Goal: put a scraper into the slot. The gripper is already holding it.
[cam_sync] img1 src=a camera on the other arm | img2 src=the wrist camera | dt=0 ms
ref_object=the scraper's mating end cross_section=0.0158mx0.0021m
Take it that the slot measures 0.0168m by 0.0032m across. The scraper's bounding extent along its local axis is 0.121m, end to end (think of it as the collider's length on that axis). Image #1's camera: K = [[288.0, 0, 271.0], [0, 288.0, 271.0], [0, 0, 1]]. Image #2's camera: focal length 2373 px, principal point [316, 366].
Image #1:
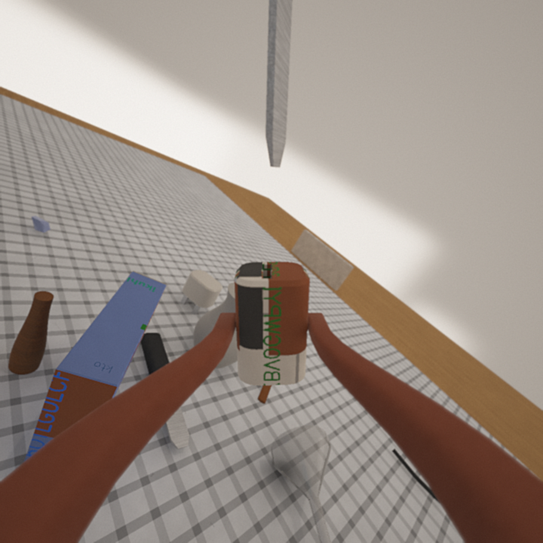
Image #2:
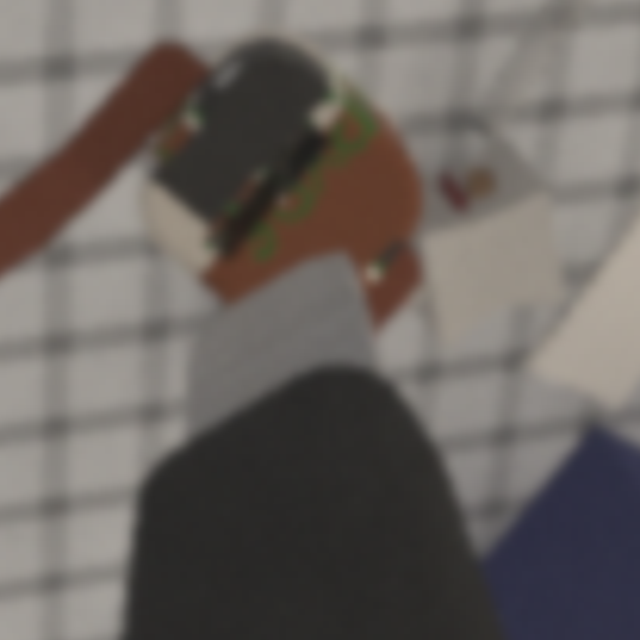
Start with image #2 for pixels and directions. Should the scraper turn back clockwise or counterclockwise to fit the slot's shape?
counterclockwise
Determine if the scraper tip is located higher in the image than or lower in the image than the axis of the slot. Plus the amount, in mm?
lower, 3.8 mm
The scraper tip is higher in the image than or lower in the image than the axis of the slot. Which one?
lower
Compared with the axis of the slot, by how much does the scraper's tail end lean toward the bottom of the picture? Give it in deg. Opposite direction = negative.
1
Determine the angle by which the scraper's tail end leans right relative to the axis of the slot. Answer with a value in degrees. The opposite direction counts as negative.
1
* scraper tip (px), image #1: [275, 167]
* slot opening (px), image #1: [267, 270]
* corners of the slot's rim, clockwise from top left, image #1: [262, 263], [270, 263], [272, 278], [262, 278]
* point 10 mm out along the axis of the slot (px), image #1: [266, 243]
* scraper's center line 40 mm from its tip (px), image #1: [281, 10]
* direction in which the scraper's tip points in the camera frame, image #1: [-0.03, 0.95, 0.32]
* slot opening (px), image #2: [268, 191]
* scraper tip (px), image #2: [270, 289]
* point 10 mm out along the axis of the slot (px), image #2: [268, 205]
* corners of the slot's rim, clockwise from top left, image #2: [308, 120], [331, 139], [227, 261], [204, 242]
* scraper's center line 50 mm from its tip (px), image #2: [286, 439]
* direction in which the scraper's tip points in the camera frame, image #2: [-0.04, -0.24, 0.97]
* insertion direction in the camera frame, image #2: [-0.02, -0.22, 0.98]
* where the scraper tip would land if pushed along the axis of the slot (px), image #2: [269, 227]
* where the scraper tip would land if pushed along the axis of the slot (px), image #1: [274, 272]
